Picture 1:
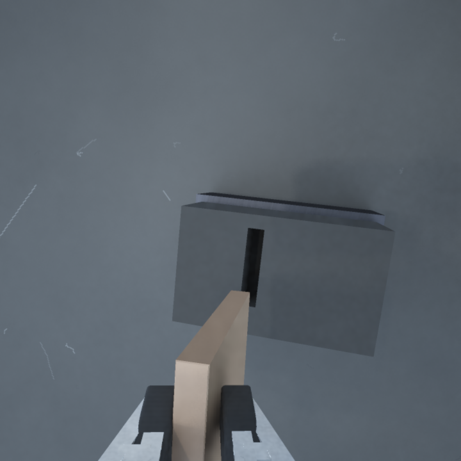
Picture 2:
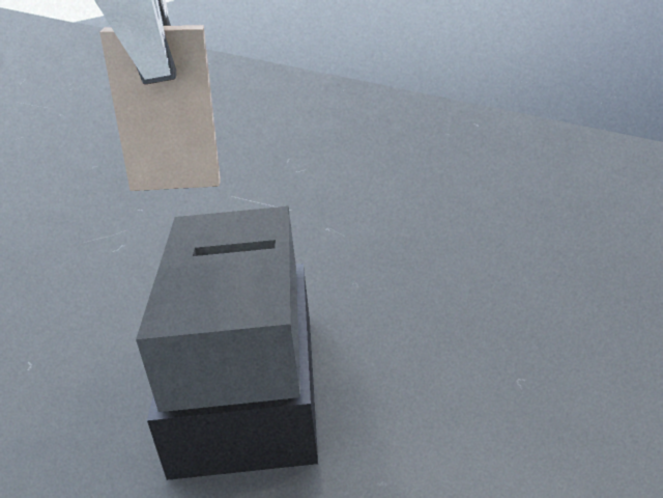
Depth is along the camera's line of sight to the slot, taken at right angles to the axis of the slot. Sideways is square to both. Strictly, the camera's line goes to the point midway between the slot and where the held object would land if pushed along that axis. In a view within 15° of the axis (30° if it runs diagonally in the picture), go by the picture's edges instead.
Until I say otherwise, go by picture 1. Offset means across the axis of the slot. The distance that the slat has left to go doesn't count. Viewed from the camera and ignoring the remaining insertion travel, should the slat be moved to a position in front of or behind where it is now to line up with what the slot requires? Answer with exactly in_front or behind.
in_front
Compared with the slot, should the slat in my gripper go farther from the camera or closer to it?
It should go closer to the camera.
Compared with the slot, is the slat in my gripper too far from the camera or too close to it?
It's too far from the camera.
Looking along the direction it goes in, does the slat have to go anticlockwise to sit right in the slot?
No
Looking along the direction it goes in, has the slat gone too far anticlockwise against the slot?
Yes
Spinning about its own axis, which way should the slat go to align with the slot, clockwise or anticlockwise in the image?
It should go clockwise.
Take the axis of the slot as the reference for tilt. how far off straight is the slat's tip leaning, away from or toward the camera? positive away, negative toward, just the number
+3.8°
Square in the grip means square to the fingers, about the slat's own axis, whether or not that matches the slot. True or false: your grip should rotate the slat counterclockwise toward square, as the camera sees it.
True
